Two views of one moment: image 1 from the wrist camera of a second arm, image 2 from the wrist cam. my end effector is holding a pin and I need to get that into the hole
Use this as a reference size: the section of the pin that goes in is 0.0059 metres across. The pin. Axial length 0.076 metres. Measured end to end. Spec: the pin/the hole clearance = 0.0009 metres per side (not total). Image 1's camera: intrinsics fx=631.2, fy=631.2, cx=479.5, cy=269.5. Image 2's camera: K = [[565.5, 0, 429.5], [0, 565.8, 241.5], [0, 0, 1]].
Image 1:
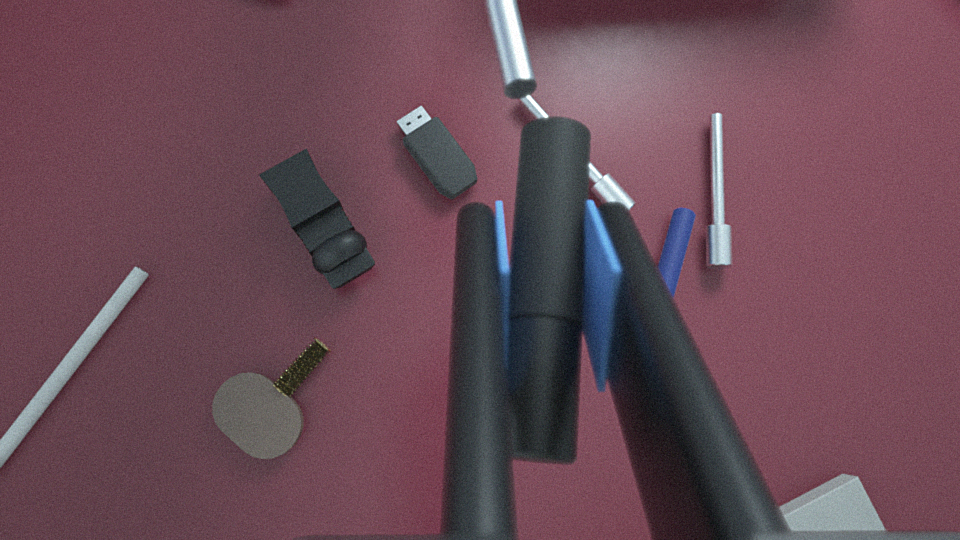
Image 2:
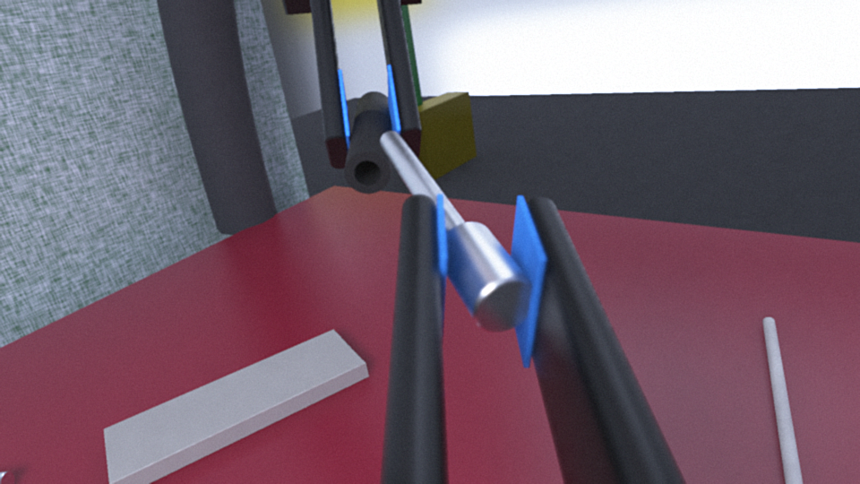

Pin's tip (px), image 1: (520, 88)
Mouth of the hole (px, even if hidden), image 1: (555, 136)
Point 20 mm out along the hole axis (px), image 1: (561, 49)
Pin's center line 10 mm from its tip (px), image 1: (509, 43)
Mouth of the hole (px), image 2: (367, 173)
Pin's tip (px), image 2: (390, 141)
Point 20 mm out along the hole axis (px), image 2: (364, 205)
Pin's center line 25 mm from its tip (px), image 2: (417, 179)
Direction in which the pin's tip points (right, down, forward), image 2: [-0.31, -0.51, 0.80]
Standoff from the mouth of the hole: 3 mm
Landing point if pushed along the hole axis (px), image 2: (390, 137)
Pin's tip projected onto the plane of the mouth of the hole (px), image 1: (519, 101)
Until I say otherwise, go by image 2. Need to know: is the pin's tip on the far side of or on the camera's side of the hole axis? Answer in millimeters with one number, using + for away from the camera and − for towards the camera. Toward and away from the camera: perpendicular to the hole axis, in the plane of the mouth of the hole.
-11
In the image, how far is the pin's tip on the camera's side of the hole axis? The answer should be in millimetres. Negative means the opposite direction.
11
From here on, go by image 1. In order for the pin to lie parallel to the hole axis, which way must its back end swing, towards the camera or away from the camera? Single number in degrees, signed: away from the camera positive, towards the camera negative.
-1.1
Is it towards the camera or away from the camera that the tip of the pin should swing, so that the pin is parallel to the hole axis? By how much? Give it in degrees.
1.1° away
